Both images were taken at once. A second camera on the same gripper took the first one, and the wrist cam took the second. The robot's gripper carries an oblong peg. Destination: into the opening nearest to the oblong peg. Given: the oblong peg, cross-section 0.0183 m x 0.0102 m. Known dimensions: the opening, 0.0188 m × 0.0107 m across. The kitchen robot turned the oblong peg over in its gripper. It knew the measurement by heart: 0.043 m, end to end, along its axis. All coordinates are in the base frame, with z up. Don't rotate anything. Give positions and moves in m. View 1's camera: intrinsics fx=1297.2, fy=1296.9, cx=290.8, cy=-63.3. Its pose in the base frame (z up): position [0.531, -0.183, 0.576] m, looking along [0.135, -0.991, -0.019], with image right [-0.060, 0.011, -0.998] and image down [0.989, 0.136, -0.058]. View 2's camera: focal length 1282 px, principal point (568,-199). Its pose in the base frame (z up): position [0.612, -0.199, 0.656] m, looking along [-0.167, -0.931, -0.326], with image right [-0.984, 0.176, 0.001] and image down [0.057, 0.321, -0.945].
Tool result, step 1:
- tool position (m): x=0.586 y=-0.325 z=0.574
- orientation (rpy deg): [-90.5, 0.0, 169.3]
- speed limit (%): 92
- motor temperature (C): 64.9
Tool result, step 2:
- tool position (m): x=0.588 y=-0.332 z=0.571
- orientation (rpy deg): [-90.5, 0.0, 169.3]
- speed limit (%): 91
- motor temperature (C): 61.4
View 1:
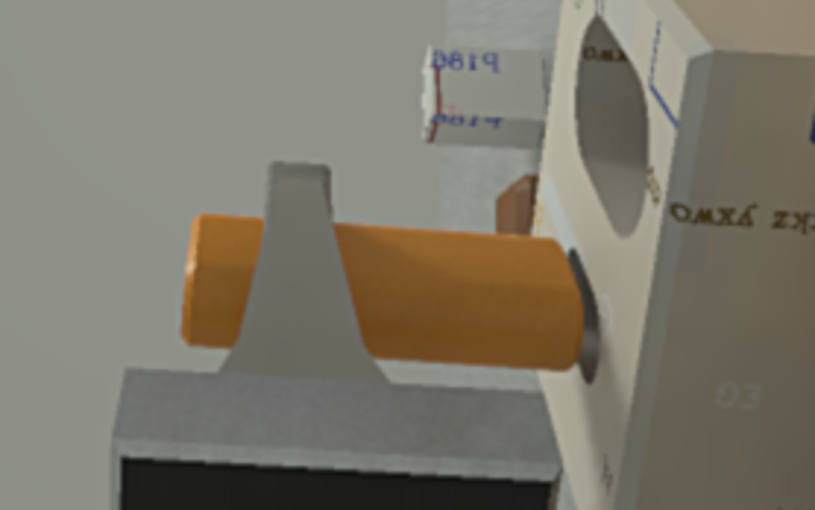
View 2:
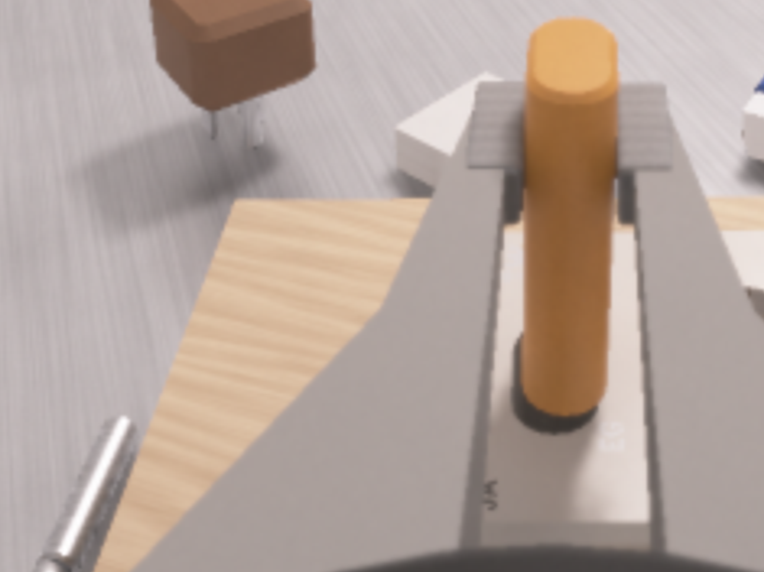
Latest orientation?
[-90.5, 0.0, 169.3]

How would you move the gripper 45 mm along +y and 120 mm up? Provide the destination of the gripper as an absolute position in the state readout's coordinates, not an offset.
x=0.588 y=-0.287 z=0.691
